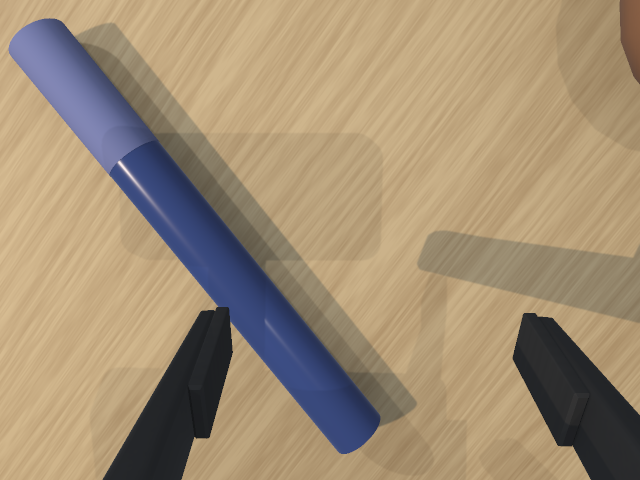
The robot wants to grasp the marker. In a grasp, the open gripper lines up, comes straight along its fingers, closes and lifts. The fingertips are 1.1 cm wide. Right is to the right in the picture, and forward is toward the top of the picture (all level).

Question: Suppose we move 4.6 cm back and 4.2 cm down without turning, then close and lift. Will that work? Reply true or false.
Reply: false

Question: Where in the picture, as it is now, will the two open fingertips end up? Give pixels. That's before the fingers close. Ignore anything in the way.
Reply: [263, 440] and [452, 444]
